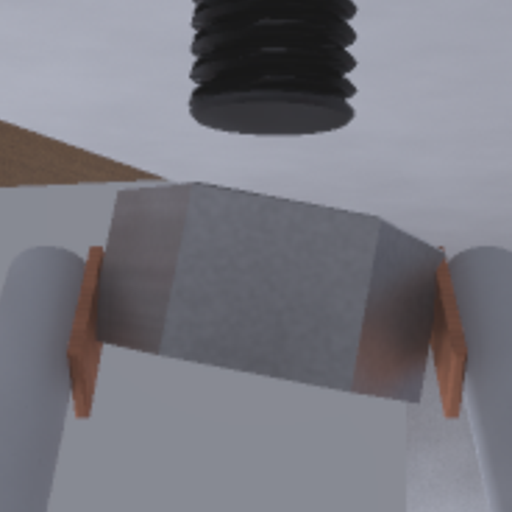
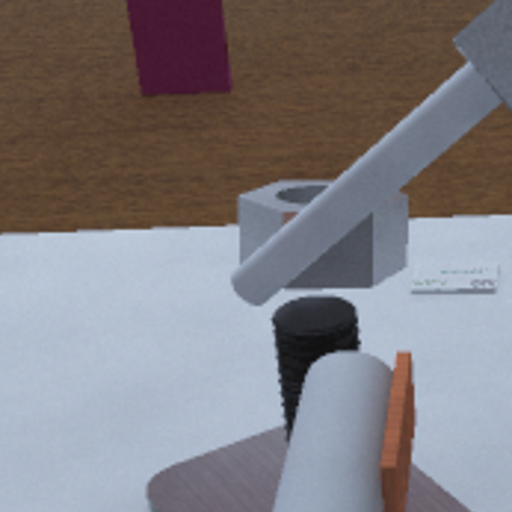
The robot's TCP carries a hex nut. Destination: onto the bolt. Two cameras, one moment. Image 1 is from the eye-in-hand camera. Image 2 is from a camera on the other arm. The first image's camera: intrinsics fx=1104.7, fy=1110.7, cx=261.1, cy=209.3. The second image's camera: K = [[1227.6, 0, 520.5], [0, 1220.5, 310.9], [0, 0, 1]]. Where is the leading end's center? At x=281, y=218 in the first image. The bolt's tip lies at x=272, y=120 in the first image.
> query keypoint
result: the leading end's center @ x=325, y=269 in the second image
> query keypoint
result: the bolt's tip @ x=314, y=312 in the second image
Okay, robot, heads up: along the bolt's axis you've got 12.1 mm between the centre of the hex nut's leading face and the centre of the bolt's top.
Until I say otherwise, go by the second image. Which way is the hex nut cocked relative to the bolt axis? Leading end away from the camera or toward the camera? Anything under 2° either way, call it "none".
Toward
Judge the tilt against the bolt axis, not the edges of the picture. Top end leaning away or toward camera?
away
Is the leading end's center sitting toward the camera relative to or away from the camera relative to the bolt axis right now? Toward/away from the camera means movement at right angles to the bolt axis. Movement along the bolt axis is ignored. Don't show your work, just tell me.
Toward
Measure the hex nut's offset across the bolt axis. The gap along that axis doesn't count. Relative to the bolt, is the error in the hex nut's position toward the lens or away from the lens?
Toward the lens
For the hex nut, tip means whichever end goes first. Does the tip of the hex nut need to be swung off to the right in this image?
Yes.
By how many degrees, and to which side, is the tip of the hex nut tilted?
5° to the left
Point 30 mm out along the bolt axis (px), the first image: x=267, y=381
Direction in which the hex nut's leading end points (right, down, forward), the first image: [0.19, -0.97, 0.13]
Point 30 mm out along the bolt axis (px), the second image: x=301, y=190
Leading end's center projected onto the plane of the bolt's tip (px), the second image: x=329, y=316
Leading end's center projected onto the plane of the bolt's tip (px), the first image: x=283, y=111
